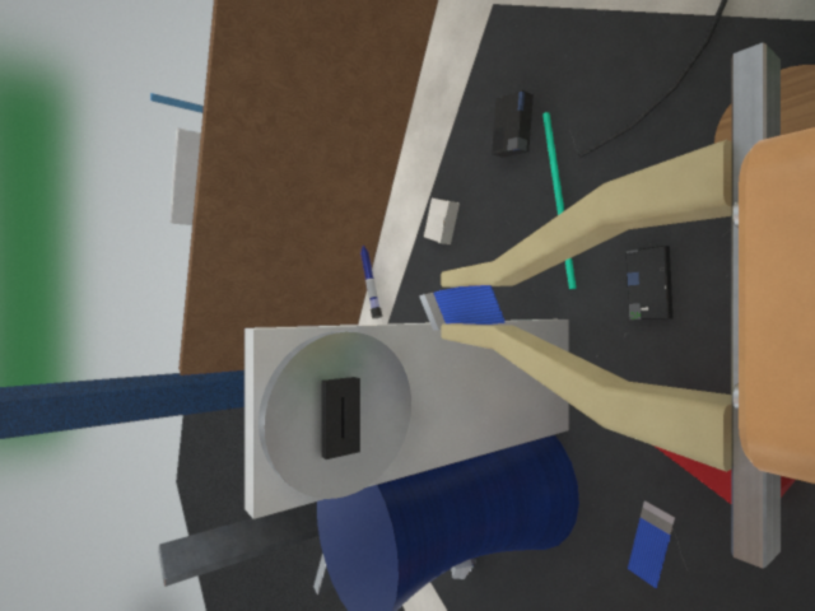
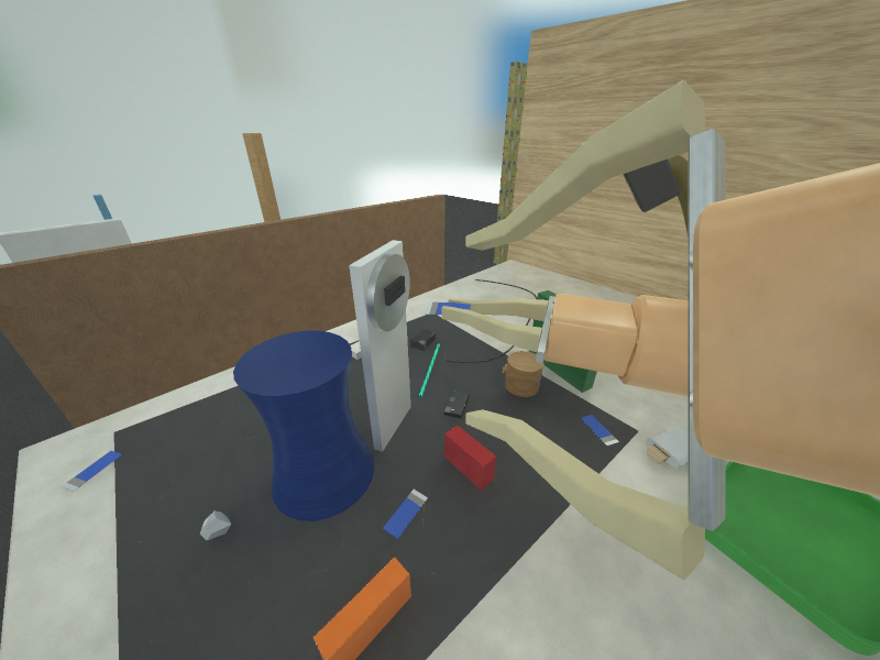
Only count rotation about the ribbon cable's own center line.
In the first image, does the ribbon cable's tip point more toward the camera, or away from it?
Away
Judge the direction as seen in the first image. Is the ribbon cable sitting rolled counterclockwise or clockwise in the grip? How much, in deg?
Counterclockwise, 22.5 deg
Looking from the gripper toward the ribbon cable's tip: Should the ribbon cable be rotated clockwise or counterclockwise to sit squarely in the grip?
Clockwise
